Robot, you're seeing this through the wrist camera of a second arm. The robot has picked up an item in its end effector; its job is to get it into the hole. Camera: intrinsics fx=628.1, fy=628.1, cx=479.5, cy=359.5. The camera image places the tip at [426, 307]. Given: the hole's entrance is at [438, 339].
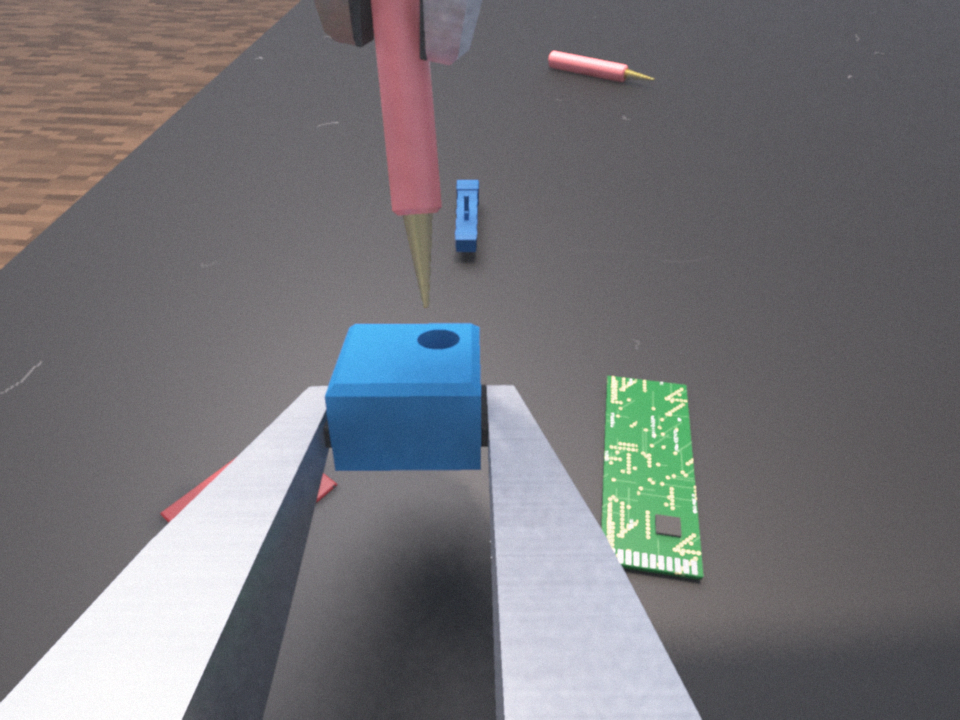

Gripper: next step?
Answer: Swing the item's tail end 3° to the right and 17° nearer to the camera, pivoting on its tip. Shift the item 2.3 mm to the right and 5.8 mm further from the camera. Then guide it straight in.
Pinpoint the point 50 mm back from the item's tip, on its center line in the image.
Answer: [401, 43]
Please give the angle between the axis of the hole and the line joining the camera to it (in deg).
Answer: 62°
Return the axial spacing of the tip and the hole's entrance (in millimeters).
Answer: 10.6 mm
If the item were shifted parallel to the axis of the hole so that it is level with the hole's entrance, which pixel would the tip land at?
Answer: [428, 352]
